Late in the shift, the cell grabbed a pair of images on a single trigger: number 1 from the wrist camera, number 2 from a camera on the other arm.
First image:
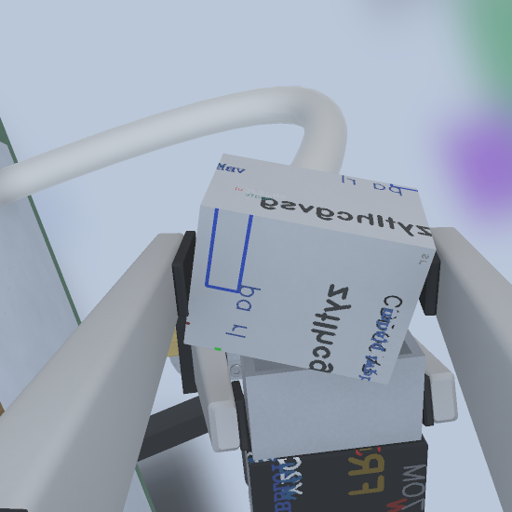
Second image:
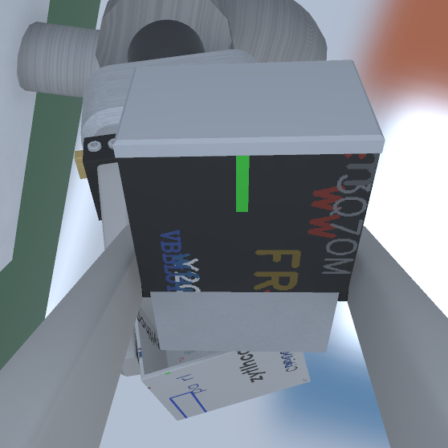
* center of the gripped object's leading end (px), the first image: [288, 326]
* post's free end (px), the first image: [324, 336]
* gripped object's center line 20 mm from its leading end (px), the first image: [306, 248]
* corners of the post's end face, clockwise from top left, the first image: [236, 320], [390, 302], [425, 355], [245, 377]
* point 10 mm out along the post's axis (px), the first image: [323, 298]
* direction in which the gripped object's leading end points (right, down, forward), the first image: [-0.13, 0.86, 0.49]
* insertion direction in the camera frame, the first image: [0.09, 0.92, 0.39]
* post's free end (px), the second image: [241, 311]
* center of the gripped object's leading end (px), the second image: [207, 313]
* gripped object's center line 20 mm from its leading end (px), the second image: [224, 345]
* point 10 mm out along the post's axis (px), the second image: [240, 333]
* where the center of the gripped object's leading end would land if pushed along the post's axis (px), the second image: [207, 297]
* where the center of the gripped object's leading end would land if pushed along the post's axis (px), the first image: [289, 351]

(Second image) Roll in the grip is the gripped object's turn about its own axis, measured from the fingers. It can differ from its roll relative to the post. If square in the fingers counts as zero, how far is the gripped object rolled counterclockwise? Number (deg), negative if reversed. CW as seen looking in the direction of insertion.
-3.0

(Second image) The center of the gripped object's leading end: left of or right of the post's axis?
left

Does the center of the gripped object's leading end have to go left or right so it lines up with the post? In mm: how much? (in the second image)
9 mm right

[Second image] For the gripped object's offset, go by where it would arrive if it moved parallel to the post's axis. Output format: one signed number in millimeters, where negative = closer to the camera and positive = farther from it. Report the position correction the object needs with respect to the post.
-4

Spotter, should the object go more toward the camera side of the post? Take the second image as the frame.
Yes

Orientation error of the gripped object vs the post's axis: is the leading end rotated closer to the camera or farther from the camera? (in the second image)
closer

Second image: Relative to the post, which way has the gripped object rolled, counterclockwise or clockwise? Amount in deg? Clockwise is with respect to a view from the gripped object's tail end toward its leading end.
12.5° clockwise

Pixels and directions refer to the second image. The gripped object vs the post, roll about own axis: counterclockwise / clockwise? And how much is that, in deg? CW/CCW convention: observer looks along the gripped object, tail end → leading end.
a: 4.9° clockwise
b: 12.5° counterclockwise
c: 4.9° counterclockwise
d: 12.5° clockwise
d

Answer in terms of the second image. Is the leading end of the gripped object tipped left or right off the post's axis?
left

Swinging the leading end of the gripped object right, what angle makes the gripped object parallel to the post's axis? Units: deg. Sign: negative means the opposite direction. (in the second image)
+12.2

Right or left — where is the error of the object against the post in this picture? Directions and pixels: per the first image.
Left

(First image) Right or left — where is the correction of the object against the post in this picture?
Right
